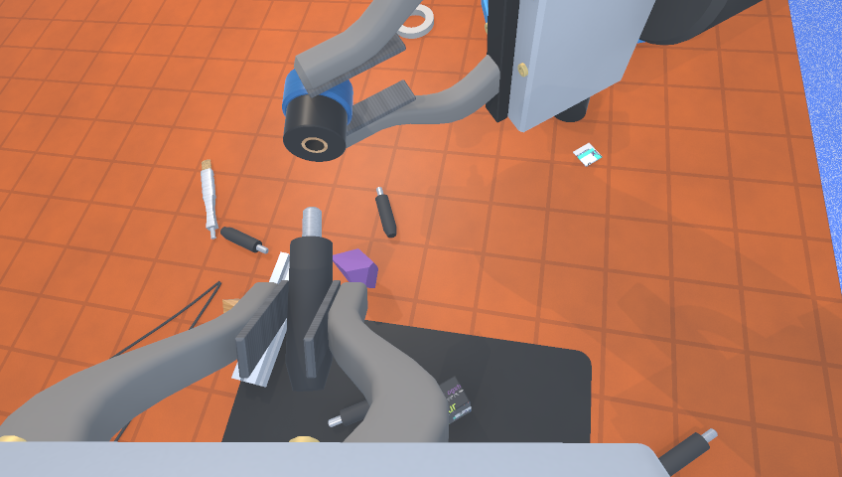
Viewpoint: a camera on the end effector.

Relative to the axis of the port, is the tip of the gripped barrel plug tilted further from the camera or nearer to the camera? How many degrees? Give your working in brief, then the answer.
If it were straight, the gripped barrel plug would be seen about 63° from end-on
It's seen about 64° from end-on
Its rear end leans 64 - 63 = 1° further from the camera, so its tip points nearer to the camera
Answer: nearer, 1 deg

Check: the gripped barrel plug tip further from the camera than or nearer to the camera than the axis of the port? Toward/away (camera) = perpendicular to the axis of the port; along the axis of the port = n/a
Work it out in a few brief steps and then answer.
Tip at (312, 209), port at (314, 145)
Gap along the axis ≈ 23.5 mm
Pushed straight in, it lands at (317, 143)
Its miss has a component of 1.9 px nearer to the camera
Scale that way ≈ 1.84 px/mm
Offset = 1.9 / 1.84 = 1.0 mm
Answer: nearer

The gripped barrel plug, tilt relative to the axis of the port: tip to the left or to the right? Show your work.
Tip at (312, 209)
50 mm back along its center line: (308, 386)
If it were straight, that would be at (297, 386)
The difference has a component of 11.0 px to the right
At about 4.07 px/mm, that's 11.0 / 4.07 = 2.7 mm
Its rear end leans asin(2.7 / 50) = 3° that way, so its tip points to the left
Answer: left

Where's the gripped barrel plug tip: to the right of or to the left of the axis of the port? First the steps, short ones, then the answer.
Tip at (312, 209), port at (314, 145)
Gap along the axis ≈ 23.5 mm
Pushed straight in, it lands at (317, 143)
Its miss has a component of 3.1 px to the right
Scale that way ≈ 3.24 px/mm
Offset = 3.1 / 3.24 = 1.0 mm
Answer: right

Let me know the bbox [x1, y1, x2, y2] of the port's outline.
[304, 139, 324, 150]

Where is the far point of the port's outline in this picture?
(314, 150)

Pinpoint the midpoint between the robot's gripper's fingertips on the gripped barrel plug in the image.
(312, 295)

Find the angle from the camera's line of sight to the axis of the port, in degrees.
55 deg

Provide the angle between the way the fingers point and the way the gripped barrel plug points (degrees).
52 deg

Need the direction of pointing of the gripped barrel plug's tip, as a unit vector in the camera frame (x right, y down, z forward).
[-0.07, -0.92, 0.37]

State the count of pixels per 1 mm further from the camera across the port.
1.8
